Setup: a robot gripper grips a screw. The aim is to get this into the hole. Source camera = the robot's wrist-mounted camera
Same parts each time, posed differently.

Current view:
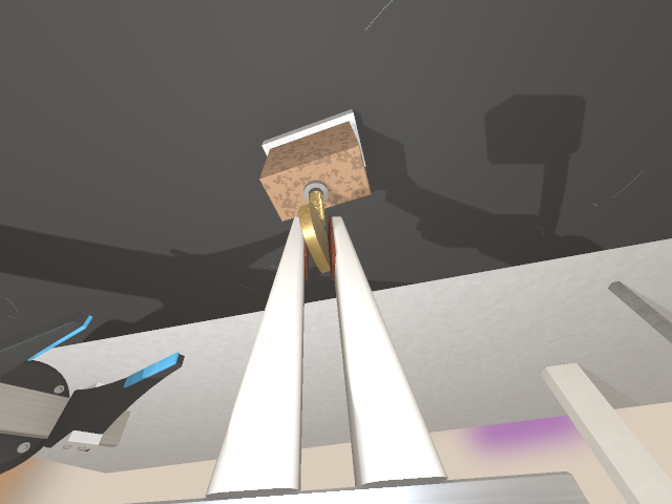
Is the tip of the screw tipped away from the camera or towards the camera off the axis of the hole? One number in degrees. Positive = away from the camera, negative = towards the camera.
0

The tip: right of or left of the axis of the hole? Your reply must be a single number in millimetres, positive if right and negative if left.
0
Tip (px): x=316, y=196
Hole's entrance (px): x=315, y=194

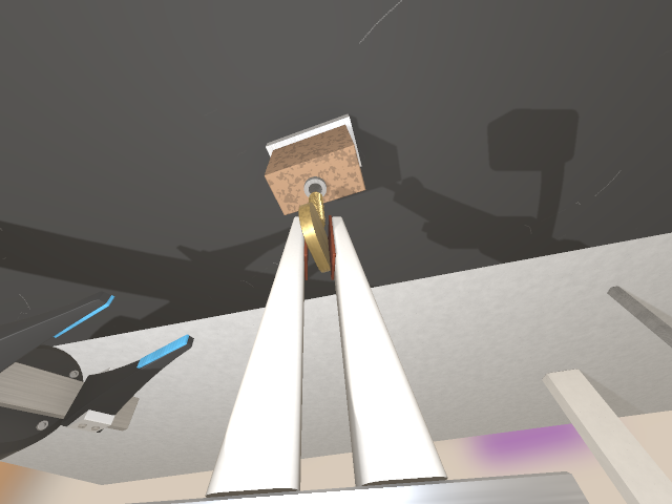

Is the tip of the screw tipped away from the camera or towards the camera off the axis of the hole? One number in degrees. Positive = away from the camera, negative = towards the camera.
0

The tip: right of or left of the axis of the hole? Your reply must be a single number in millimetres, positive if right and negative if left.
0
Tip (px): x=315, y=197
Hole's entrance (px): x=315, y=189

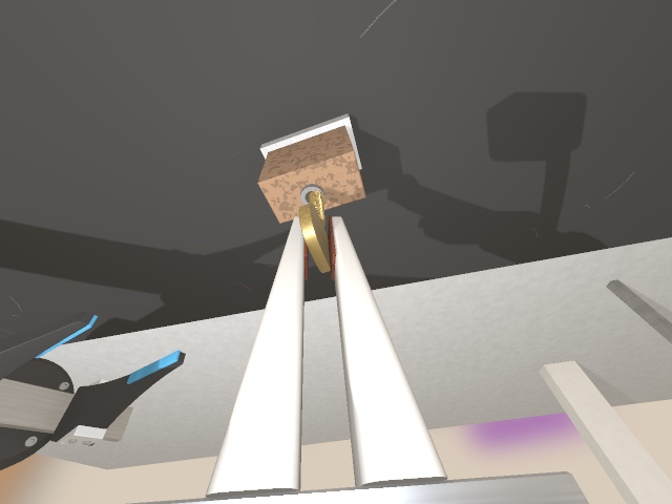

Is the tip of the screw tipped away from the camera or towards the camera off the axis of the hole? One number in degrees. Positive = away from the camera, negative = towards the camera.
0

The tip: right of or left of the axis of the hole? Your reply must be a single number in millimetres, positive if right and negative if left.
2
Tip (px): x=315, y=196
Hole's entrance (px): x=312, y=197

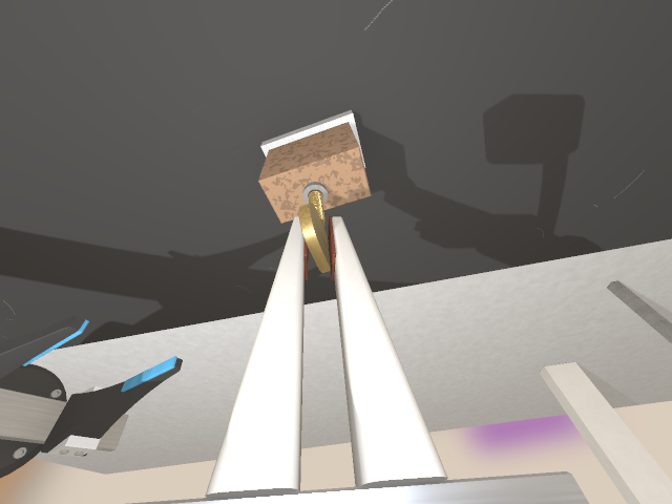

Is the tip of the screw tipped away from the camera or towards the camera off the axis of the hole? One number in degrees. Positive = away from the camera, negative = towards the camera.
0

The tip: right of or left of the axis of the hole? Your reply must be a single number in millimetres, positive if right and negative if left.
0
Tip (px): x=315, y=196
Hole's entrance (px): x=315, y=196

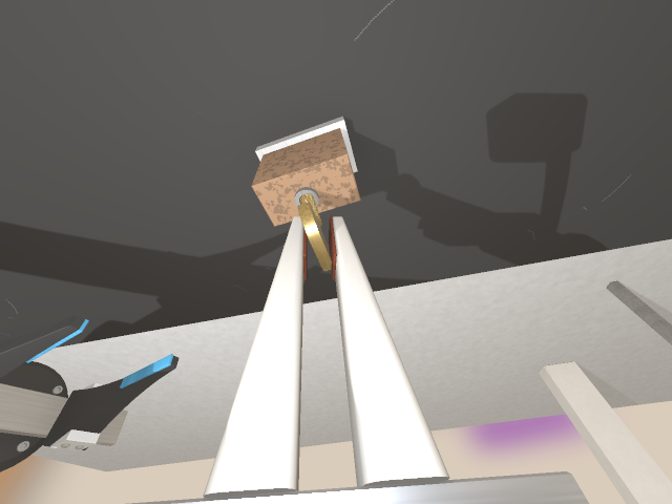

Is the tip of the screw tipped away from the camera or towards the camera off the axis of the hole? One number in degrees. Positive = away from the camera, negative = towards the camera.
5

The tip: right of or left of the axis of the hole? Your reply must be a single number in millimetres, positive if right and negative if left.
0
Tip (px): x=307, y=200
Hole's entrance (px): x=306, y=200

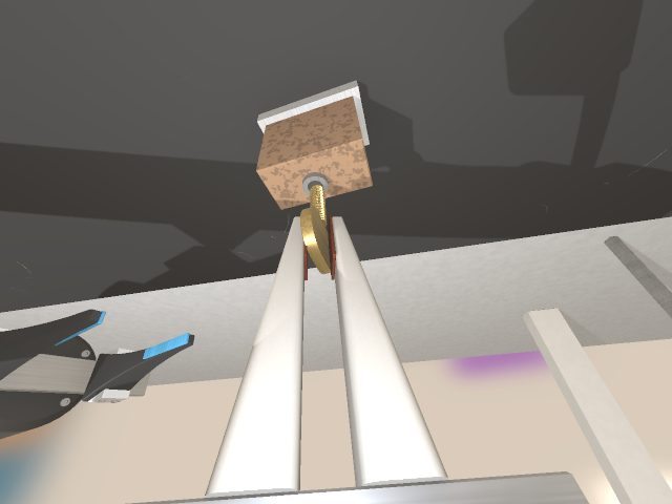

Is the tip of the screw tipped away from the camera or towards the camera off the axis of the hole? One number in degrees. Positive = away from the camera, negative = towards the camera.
4

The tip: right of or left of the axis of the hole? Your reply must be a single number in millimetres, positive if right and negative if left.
1
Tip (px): x=317, y=190
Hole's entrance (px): x=315, y=186
